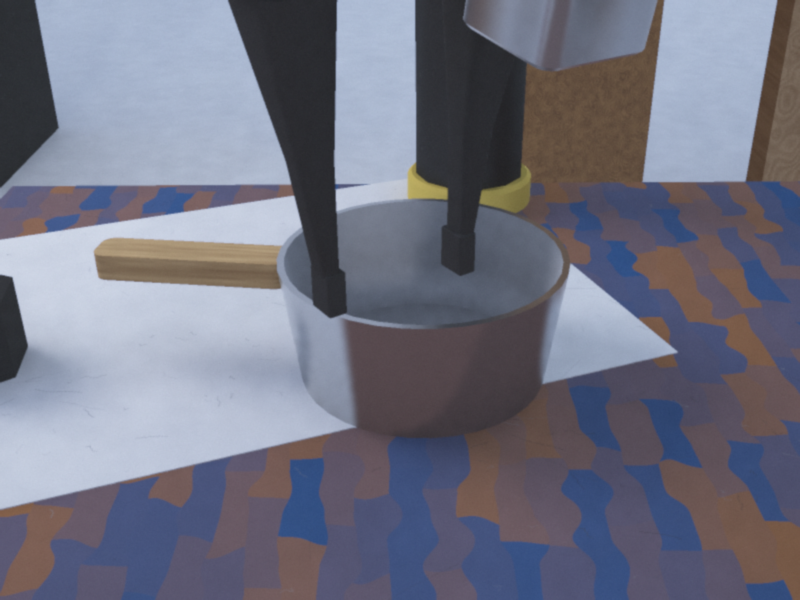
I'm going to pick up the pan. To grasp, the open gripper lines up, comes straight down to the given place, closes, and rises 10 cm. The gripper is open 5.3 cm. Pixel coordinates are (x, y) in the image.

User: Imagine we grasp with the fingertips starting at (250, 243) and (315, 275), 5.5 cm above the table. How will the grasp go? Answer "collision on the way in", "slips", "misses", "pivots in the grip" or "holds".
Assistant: pivots in the grip
